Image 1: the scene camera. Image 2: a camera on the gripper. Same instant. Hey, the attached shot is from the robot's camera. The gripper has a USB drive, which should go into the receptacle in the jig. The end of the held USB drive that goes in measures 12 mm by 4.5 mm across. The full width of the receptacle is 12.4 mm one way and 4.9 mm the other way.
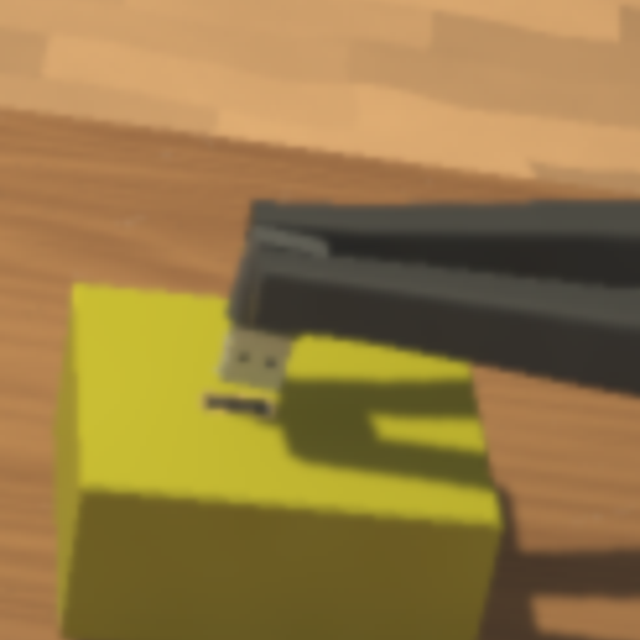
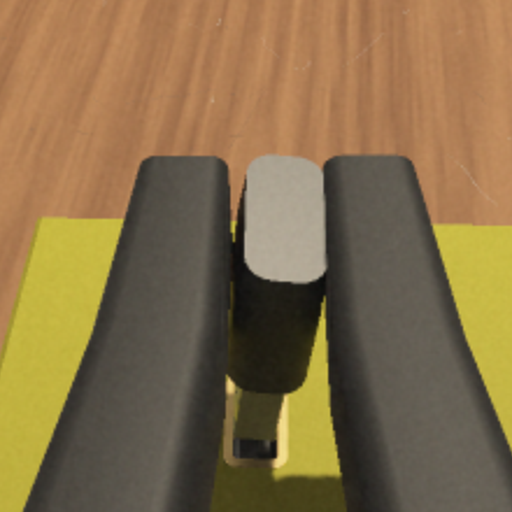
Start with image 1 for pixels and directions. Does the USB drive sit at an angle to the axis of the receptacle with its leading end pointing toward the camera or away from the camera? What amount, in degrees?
toward, 8.1°
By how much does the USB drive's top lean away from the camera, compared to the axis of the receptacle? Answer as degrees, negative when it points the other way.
8.1
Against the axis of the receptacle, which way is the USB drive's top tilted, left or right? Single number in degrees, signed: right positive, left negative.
6.1
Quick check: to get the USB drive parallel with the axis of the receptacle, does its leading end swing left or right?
right
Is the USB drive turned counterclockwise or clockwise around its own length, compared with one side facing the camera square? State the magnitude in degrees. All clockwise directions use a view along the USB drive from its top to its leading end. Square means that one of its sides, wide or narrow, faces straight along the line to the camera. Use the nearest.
Can't tell exactly from this view: somewhere between 5.0° counterclockwise and 41.0° counterclockwise. A closer look or another angle would help.
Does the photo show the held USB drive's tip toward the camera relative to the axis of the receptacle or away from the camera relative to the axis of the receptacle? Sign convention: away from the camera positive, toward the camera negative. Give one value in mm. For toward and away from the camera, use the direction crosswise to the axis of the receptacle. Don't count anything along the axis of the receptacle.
0.1
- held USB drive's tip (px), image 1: (247, 381)
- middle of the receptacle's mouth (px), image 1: (237, 404)
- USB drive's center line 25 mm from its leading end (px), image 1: (283, 263)
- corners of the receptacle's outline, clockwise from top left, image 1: (204, 394), (268, 400), (270, 414), (206, 408)
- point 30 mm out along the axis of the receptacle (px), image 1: (261, 269)
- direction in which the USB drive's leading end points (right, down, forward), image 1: [-0.26, 0.84, 0.48]
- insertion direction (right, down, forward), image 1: [-0.15, 0.78, 0.61]
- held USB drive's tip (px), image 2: (254, 388)
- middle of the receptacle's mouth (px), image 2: (256, 410)
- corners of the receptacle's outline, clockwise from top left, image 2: (237, 364), (279, 365), (277, 460), (232, 458)
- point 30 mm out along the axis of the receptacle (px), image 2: (249, 213)
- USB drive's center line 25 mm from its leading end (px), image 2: (279, 247)
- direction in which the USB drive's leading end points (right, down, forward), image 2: [-0.05, 0.75, 0.65]
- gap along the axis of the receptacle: 5.3 mm
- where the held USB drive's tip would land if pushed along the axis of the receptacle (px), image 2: (256, 418)
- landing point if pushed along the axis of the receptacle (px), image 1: (243, 405)
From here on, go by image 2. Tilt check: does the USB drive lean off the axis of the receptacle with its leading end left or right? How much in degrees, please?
left, 6.5°
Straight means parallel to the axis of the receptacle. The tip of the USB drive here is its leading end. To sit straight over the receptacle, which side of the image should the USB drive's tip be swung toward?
Right
